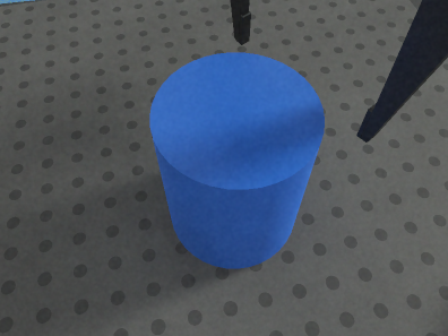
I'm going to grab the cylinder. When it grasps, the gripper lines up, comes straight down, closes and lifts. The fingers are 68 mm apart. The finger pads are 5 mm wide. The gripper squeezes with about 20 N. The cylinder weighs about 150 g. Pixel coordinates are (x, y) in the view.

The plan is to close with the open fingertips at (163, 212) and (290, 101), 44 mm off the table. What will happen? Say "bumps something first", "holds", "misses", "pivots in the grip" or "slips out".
holds
